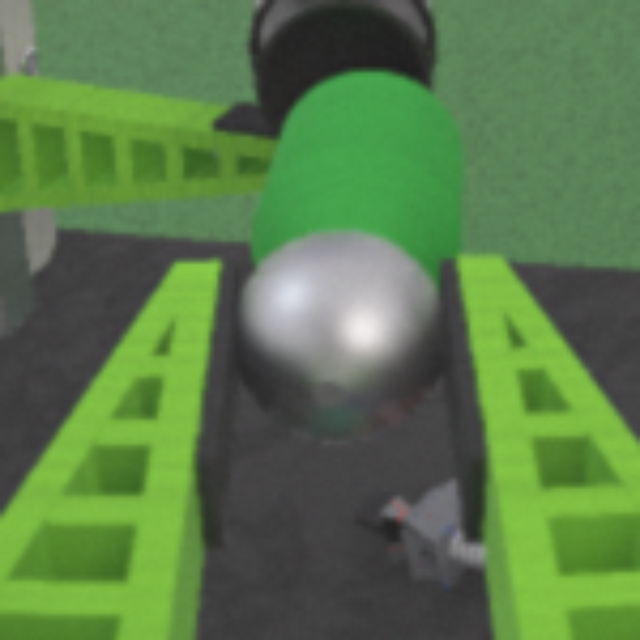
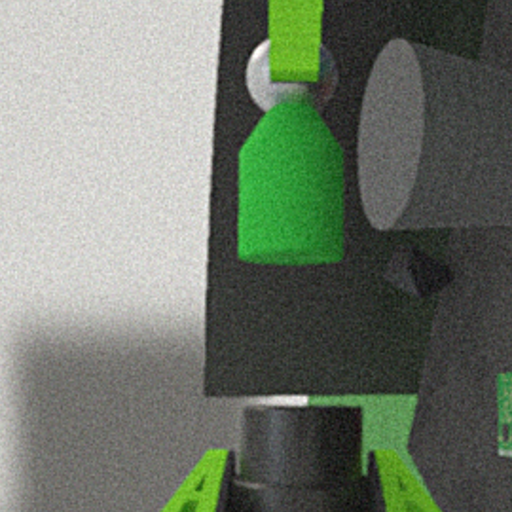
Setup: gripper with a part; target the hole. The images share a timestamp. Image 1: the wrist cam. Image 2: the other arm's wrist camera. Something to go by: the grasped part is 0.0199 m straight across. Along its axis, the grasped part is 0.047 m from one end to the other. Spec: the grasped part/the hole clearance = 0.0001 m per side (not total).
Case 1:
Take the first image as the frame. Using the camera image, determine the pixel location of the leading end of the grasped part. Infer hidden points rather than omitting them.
(371, 156)
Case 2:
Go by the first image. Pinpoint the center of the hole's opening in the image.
(344, 83)
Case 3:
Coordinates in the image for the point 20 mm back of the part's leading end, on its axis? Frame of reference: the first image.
(356, 240)
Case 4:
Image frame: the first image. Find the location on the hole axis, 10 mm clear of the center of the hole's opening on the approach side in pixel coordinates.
(345, 112)
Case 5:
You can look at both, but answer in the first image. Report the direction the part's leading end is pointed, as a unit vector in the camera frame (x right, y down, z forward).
[0.11, -0.38, 0.92]
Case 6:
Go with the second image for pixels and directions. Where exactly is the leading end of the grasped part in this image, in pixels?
(291, 258)
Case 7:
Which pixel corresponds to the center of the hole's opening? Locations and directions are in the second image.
(301, 405)
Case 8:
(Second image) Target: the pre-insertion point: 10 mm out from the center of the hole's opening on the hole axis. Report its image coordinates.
(301, 351)
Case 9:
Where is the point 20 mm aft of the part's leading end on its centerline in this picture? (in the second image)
(291, 158)
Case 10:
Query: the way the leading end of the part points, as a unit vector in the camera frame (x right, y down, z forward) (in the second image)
[0.00, 0.99, 0.12]
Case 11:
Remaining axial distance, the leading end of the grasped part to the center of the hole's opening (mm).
27.9 mm
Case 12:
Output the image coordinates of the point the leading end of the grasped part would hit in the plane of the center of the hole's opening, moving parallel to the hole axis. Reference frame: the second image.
(291, 405)
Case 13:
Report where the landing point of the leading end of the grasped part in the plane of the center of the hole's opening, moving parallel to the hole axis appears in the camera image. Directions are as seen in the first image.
(365, 68)
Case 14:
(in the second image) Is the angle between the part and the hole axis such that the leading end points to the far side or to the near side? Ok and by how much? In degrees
6° to the far side
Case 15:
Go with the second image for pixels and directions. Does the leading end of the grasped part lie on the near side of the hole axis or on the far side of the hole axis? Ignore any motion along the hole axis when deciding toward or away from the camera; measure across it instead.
far side
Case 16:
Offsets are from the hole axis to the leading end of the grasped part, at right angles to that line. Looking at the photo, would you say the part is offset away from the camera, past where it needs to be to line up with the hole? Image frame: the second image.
Yes
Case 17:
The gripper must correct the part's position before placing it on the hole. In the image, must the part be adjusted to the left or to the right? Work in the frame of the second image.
To the right
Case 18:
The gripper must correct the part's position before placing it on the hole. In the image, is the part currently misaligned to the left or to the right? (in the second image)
To the left
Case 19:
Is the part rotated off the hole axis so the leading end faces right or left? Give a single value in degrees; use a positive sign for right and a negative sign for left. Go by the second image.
0
